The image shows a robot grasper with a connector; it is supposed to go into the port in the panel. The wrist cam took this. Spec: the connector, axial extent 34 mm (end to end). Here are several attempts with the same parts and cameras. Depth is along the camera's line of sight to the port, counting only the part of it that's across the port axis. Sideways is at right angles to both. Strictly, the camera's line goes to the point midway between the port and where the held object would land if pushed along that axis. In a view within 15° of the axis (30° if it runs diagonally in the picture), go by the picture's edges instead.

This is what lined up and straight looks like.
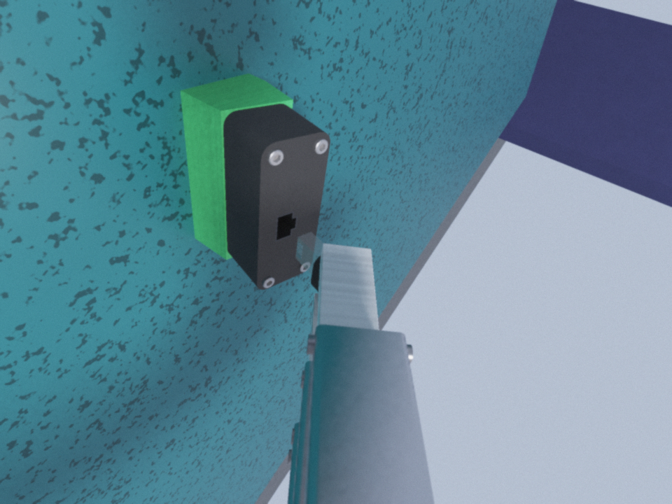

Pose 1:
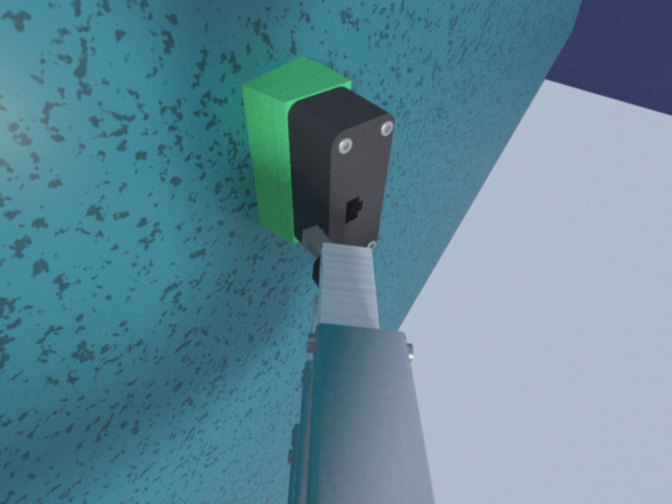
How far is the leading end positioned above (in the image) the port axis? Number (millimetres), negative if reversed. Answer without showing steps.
-20
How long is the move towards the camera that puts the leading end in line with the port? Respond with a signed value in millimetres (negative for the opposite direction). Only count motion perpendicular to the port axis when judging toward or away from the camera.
-13

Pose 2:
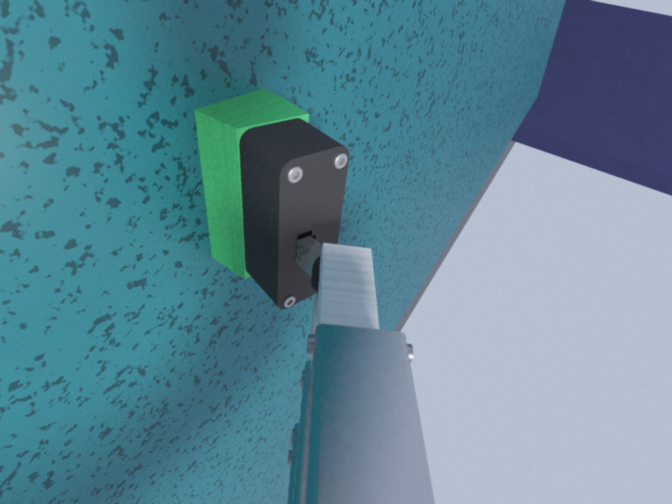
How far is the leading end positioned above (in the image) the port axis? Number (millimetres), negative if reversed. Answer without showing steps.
-2
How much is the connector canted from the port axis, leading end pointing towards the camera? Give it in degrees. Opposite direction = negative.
-2
